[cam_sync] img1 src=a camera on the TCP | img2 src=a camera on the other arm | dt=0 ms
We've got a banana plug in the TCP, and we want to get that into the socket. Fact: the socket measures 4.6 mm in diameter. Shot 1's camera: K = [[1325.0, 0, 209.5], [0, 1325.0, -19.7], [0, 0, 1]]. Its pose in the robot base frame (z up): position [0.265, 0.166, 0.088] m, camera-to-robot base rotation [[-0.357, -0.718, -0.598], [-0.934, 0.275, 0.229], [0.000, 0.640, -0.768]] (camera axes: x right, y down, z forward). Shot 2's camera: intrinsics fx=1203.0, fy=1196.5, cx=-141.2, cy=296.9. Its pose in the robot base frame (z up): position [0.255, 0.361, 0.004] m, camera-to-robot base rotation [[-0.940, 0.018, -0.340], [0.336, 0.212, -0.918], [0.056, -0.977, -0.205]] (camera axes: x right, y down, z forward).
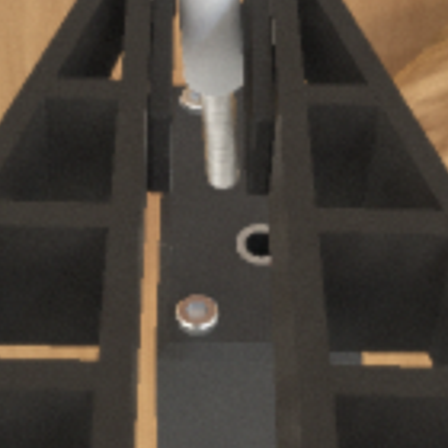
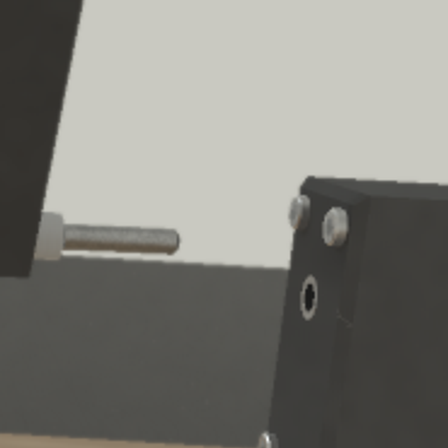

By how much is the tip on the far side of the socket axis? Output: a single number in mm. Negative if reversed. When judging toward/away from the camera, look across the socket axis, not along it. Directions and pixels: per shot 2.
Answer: -7.0
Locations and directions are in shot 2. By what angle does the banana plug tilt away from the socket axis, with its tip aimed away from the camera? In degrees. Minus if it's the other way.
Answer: 4
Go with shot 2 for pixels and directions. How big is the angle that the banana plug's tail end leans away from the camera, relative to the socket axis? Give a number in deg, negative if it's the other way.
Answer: -4
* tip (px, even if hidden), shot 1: (223, 179)
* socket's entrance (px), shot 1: (260, 244)
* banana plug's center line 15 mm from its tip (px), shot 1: (216, 92)
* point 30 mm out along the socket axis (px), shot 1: (270, 90)
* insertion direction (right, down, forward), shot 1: [-0.01, 0.77, 0.64]
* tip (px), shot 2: (177, 241)
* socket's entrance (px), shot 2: (309, 297)
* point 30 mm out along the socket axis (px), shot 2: (117, 285)
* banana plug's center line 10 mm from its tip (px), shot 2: (111, 238)
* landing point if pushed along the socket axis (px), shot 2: (329, 251)
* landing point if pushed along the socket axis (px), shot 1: (220, 293)
